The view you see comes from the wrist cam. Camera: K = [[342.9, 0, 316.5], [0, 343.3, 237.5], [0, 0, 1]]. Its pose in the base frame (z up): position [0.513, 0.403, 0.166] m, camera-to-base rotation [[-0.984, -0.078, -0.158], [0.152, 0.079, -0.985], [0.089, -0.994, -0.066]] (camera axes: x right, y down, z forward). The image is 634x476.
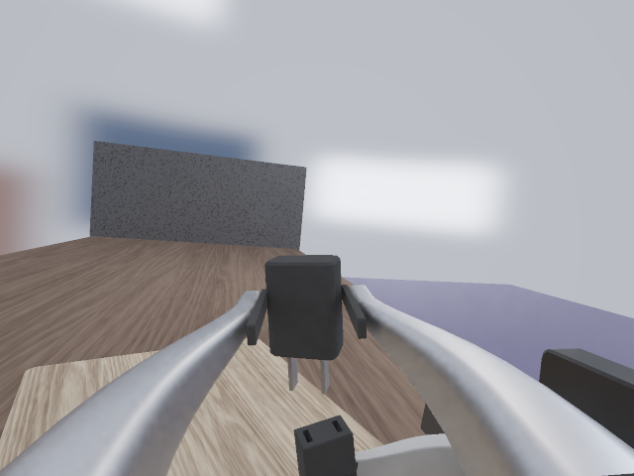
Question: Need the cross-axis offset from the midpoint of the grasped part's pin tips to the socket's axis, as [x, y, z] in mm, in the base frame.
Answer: [-3.5, -2.7, 0.8]

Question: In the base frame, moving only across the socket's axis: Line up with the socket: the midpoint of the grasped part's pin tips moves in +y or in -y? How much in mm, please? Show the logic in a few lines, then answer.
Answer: Move right ≈ 3.4 mm, along [-0.98, 0.09, 0.19]
Move away from the camera ≈ 3.0 mm, along [-0.08, -1.00, 0.05]
y: 3.4 × 0.09 + 3.0 × -1.0 = -2.7 mm
=> 2.7 mm -y

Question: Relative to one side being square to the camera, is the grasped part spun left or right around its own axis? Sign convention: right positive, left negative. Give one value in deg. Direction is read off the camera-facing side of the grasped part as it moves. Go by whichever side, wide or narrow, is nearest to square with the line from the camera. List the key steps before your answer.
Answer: Across its tip, its midline runs from [291, 386] to [327, 390]
Square to the camera, that would run from [290, 389] to [327, 387]
So it's rolled about 17° left
=> -17

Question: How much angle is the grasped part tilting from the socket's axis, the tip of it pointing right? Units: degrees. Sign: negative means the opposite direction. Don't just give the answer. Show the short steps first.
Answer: Tip at [309, 388]
50 mm back along its center line: [303, 260]
If it were straight, that would be at [295, 261]
The difference has a component of 7.8 px right
At about 2.73 px/mm, that's 7.8 / 2.73 = 2.9 mm
Its back end leans asin(2.9 / 50) = 3° that way, so its tip points left
=> -3

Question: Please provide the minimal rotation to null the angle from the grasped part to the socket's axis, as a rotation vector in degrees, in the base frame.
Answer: [-1, 3, 0]

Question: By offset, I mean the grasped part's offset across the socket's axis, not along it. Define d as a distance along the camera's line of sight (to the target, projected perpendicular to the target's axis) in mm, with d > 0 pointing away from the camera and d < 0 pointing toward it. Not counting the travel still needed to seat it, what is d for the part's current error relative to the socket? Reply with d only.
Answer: -3.0

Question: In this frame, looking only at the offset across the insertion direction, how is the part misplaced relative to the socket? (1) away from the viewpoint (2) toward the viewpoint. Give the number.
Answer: 2

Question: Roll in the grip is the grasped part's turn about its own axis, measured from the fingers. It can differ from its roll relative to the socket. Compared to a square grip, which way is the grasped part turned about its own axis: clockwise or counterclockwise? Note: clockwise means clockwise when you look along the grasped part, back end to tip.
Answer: clockwise

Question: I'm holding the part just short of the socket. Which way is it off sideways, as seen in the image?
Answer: Left.

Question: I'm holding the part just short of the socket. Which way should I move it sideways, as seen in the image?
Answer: Right.

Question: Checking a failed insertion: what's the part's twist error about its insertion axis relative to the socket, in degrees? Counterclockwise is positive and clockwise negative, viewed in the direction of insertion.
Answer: -34°

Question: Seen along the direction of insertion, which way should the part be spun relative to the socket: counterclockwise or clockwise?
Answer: It should be spun counterclockwise.
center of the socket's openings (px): [322, 430]
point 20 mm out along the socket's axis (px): [317, 384]
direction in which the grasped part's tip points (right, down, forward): [0.04, 0.99, 0.11]
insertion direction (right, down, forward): [0.10, 0.99, 0.13]
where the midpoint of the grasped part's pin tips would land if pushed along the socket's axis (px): [314, 437]
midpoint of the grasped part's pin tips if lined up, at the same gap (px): [317, 383]
